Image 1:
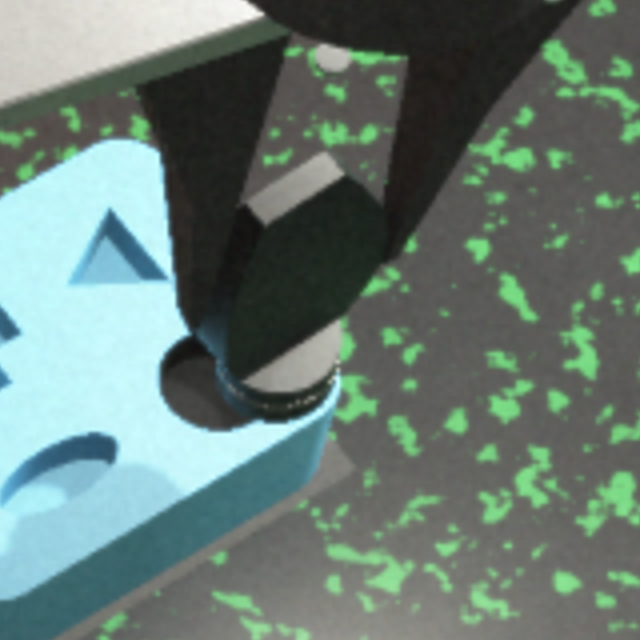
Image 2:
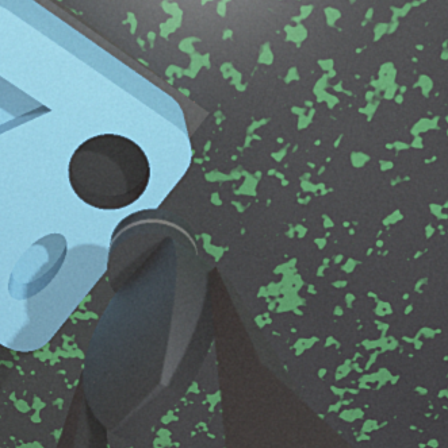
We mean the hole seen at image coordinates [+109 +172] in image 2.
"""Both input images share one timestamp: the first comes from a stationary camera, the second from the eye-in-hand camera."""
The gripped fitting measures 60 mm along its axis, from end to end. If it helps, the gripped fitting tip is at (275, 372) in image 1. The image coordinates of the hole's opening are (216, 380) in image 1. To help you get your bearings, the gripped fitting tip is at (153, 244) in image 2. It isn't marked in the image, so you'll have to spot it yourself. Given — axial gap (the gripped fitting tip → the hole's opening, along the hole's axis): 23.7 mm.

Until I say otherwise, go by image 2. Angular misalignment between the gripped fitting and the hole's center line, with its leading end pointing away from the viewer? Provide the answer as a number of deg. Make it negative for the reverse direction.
-5
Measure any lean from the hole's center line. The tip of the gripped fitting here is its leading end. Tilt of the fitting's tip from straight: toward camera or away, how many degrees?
Toward, 5°
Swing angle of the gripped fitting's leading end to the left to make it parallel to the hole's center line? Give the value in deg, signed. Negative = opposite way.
4
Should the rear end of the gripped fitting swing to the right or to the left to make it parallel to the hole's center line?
Right
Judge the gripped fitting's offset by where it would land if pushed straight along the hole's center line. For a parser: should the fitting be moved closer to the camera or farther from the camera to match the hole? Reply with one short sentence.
It should be moved closer to the camera.
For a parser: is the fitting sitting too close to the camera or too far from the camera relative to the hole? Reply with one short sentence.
It is too far from the camera.
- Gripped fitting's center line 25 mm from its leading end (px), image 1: (283, 300)
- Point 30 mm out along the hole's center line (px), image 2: (107, 220)
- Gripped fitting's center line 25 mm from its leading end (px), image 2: (150, 302)
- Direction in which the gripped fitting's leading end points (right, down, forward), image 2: [0.07, -0.53, 0.84]
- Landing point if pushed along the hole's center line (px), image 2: (150, 205)
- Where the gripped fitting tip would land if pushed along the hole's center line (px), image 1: (258, 441)
